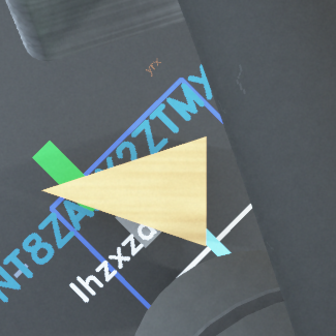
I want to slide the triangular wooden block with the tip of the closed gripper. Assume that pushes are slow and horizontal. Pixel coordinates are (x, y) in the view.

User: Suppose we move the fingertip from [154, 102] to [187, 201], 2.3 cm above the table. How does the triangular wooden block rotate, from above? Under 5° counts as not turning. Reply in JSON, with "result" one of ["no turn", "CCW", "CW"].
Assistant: {"result": "CW"}

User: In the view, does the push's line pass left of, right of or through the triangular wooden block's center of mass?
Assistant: Right of it
